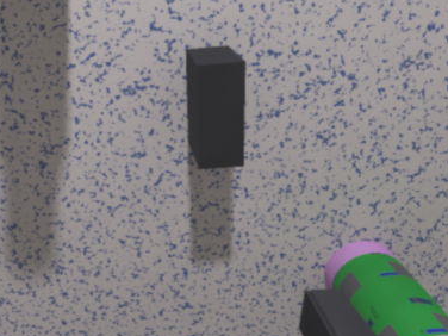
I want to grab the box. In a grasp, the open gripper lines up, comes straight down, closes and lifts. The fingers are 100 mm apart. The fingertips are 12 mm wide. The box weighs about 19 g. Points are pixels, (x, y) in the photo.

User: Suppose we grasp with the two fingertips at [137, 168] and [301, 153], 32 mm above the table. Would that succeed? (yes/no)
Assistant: yes
